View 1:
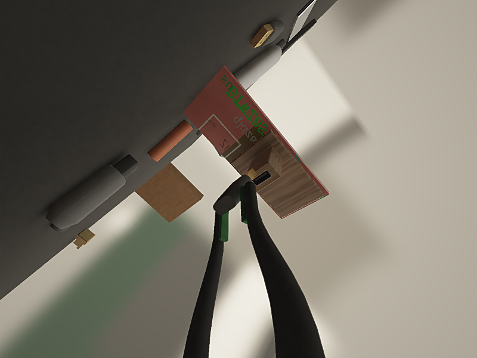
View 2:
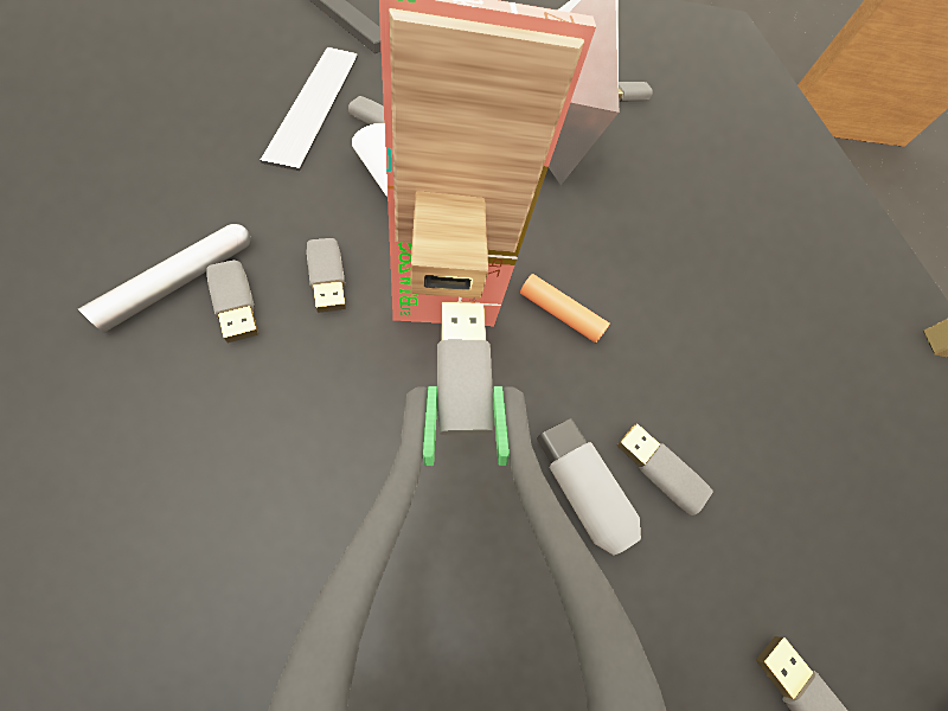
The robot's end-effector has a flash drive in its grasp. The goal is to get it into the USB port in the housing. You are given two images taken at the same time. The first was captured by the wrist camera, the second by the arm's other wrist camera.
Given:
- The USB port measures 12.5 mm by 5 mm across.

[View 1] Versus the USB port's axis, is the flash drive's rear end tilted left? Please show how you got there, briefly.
Tip at [248, 175]
30 mm back along its center line: [229, 198]
If it were straight, that would be at [236, 203]
The difference has a component of 7.7 px left
At about 1.96 px/mm, that's 7.7 / 1.96 = 3.9 mm
Its rear end leans asin(3.9 / 30) = 7° that way, so its tip points right
Answer: Yes
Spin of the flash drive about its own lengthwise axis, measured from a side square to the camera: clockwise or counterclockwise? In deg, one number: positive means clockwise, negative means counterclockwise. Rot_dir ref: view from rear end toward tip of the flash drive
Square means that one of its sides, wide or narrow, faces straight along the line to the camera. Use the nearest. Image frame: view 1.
+13
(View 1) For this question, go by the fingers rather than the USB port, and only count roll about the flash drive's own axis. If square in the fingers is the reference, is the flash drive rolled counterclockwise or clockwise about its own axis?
Clockwise
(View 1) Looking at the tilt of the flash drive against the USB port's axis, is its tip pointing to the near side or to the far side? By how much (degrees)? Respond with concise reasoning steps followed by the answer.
Tip at [248, 175]
30 mm back along its center line: [229, 198]
If it were straight, that would be at [236, 203]
The difference has a component of 1.6 px to the near side
At about 1.54 px/mm, that's 1.6 / 1.54 = 1.0 mm
Its rear end leans asin(1.0 / 30) = 2° that way, so its tip points to the far side
Answer: Far side, 2°
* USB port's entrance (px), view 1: [261, 178]
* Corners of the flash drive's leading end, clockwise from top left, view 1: [239, 178], [252, 168], [257, 173], [243, 183]
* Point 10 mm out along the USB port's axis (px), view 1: [259, 186]
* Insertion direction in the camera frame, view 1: [0.24, -0.48, 0.84]
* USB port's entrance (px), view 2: [448, 282]
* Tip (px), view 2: [462, 306]
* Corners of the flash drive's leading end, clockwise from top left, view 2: [441, 301], [483, 302], [481, 310], [441, 309]
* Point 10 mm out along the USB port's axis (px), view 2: [447, 312]
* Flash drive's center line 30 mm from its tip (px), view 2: [465, 407]
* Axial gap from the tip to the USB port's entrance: 2.4 mm
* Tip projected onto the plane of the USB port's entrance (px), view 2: [462, 299]
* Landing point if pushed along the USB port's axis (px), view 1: [248, 174]
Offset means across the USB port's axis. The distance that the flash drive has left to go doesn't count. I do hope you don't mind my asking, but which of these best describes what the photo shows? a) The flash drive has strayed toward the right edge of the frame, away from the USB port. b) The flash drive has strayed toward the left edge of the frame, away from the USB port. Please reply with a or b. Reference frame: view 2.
a
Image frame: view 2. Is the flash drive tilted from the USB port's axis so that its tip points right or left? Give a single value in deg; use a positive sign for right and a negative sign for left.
-1
